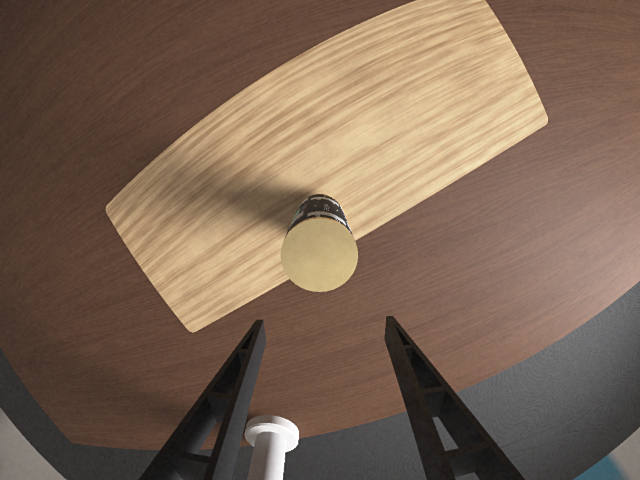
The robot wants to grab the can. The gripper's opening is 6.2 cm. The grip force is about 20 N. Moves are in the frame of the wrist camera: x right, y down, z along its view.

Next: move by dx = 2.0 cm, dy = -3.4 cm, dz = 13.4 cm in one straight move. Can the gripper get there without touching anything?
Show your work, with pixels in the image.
Path of the gripper's tip: [325, 330] to [344, 253]
Height above the table: 19.7 cm to 5.9 cm
After 6.4 cm, a finger hits the can at [292, 281].
Answer: No

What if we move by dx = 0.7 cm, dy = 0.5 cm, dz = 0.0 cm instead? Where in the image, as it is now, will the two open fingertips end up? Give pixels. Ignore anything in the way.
[277, 339] and [397, 335]

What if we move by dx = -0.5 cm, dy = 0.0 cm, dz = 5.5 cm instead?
[272, 307] and [361, 305]
